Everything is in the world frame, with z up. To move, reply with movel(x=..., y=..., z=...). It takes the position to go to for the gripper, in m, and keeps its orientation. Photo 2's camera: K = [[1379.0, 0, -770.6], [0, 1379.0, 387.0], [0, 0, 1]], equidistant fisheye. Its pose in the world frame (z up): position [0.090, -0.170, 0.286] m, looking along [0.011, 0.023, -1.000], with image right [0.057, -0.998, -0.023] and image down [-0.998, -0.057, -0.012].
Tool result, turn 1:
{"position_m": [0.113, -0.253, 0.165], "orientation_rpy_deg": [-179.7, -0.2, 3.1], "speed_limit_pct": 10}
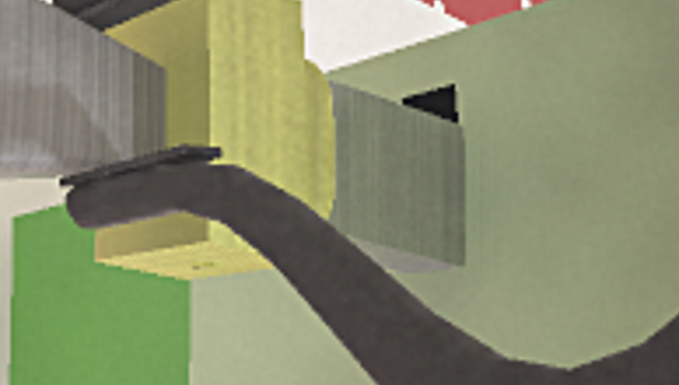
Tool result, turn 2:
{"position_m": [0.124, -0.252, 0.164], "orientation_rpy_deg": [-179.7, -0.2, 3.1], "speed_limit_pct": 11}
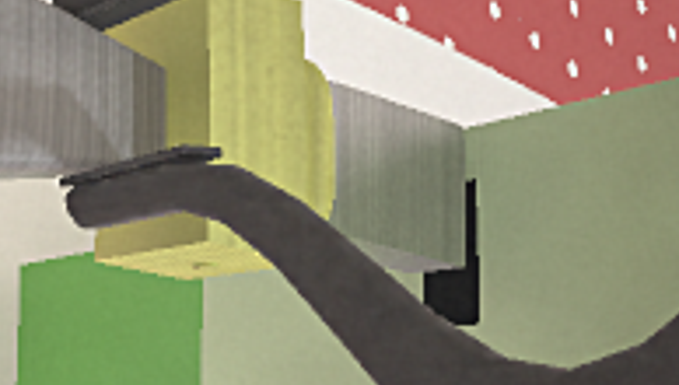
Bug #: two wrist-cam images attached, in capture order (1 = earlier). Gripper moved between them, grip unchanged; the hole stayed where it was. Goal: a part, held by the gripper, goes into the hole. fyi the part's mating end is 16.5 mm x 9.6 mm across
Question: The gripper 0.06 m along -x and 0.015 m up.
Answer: movel(x=0.064, y=-0.252, z=0.179)

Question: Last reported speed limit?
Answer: 11%
